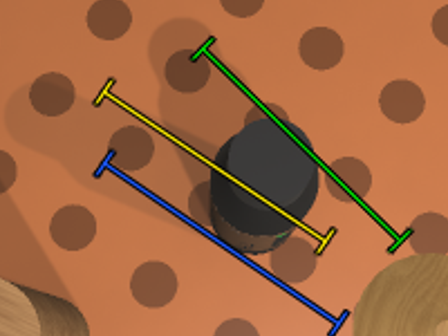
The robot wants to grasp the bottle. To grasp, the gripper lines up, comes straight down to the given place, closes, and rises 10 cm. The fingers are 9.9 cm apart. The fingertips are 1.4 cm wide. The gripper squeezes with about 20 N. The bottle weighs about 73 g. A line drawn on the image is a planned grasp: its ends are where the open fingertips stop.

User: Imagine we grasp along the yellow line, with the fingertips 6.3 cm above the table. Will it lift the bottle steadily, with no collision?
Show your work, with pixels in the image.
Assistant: Open fingertips: (104, 92) and (325, 241)
Way in: clear.
The fingers overlap it by 3.4 cm from their tips.
Width at the pads: 4.2 cm
Once gripped, the pads press on it about 5° from head-on.
Weight: about 73 g
Center of mass: (259, 192), 0.6 cm horizontally from the middle of where it's gripped
The pads can hold that.
Answer: Yes.
